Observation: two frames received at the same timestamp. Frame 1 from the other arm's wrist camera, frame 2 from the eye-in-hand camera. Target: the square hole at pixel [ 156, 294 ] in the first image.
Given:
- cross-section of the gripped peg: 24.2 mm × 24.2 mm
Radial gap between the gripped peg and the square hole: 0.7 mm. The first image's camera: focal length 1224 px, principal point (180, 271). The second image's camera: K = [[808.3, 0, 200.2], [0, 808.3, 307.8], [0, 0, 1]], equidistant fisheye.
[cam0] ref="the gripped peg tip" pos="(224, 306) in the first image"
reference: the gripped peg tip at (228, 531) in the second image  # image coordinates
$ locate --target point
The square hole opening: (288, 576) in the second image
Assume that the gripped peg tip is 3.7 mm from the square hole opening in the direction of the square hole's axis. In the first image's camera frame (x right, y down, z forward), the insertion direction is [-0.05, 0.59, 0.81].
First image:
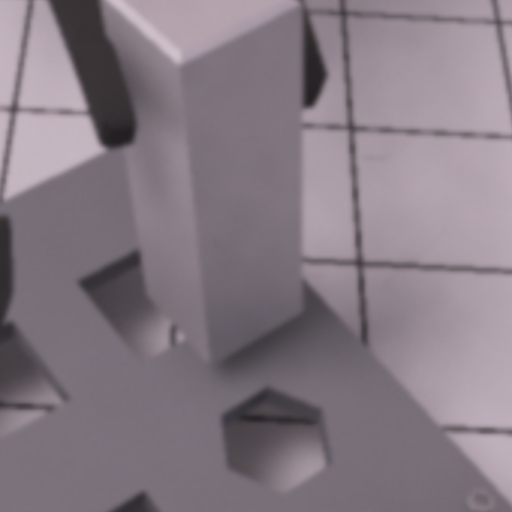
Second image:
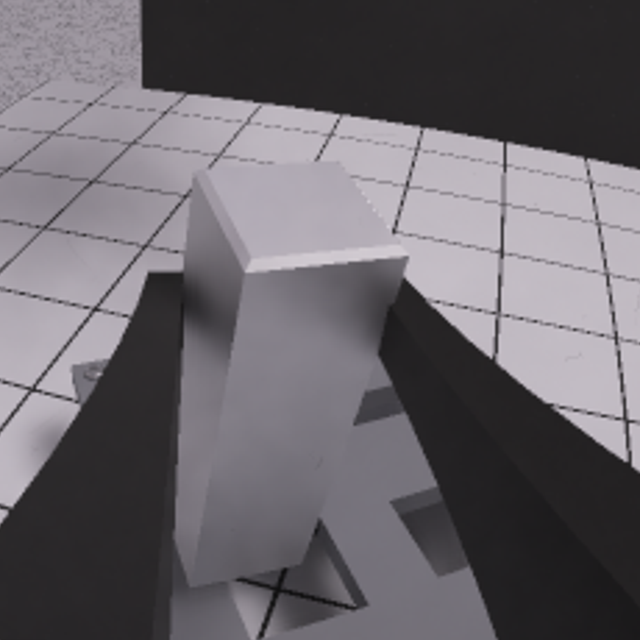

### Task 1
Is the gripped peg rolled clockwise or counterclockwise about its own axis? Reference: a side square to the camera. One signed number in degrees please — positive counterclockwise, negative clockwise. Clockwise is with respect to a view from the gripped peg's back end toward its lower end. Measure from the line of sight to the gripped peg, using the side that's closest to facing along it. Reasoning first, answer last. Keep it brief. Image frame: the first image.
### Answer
Across its lower end, its midline runs from (182, 330) to (265, 282)
Square to the camera, that would run from (174, 310) to (274, 302)
So it's rolled about 32° counterclockwise
Answer: 32
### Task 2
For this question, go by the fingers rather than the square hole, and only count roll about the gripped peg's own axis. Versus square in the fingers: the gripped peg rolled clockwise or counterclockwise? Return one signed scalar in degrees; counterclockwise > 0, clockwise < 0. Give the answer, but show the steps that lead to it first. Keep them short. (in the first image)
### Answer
Across its lower end, its midline runs from (182, 330) to (265, 282)
Square in the fingers, that would run from (176, 321) to (271, 292)
So it's rolled about 16° counterclockwise
Answer: 16
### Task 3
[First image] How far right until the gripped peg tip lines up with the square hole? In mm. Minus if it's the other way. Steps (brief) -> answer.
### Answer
Lower end at (224, 306), square hole at (156, 294)
Gap along the axis ≈ 3.7 mm
Pushed straight in, it lands at (223, 316)
Its miss has a component of 68.4 px right
Scale that way ≈ 4.54 px/mm
Offset = 68.4 / 4.54 = 15.1 mm
Answer: -15.1
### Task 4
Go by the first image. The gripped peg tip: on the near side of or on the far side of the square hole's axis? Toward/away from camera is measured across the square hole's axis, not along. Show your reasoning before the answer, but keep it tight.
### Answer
The first image: lower end at (224, 306), square hole at (156, 294)
The second image: lower end at (228, 531), square hole at (288, 576)
Let g be the gap along the axis, d the offset away from the first image's camera, and s the offset to the right in the first image
s ≈ 15.1 mm
In the first image it looks -1.8 mm out along the axis: 0.57 g + 0.82 d - 0.04 s = -1.8
In the second image it looks 7.9 mm out along the axis: 0.59 g - 0.79 d + 0.17 s = 7.9
Solving: g = 3.7 mm, d = -4.0 mm
Answer: Near side
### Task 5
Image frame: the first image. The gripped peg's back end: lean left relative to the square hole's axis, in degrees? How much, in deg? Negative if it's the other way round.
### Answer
7
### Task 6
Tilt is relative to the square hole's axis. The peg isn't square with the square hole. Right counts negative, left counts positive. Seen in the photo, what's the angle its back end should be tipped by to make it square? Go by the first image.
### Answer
-7°
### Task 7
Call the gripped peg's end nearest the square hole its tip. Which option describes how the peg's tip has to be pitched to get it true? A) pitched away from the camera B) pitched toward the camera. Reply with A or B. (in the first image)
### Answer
A
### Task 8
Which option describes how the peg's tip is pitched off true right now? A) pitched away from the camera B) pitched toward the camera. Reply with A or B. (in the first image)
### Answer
B
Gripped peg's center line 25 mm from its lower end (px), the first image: (218, 229)
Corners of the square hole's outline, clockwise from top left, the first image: (76, 281), (170, 231), (237, 308), (141, 363)
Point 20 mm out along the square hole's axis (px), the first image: (159, 239)
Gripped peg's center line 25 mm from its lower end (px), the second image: (244, 460)
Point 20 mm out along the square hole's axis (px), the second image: (296, 515)
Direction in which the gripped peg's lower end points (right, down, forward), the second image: [-0.10, 0.75, 0.66]
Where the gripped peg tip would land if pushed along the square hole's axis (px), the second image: (228, 542)
